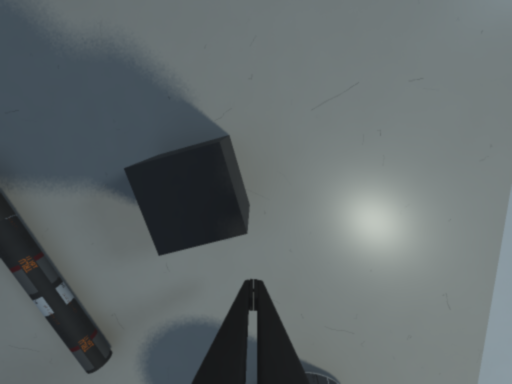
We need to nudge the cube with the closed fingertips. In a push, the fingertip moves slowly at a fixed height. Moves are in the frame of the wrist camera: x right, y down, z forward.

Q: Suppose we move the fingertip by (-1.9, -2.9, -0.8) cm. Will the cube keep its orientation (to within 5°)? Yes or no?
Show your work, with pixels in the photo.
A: The push goes from (253, 284) to (210, 223).
In the photo, it goes mostly up.
The center of mass is at (197, 189). Projected to the push's height, it's at (191, 196).
The push's line passes through the center of mass.
Pushing up, through the center of mass, slides it with almost no turn.
Answer: Yes

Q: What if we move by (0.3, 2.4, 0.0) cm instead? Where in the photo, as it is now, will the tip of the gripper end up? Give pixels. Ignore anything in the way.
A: (260, 337)

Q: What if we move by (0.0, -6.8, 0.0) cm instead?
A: (253, 138)

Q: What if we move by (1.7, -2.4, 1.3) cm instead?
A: (286, 229)

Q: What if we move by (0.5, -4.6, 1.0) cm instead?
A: (263, 186)

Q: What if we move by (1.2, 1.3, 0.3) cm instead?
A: (279, 309)
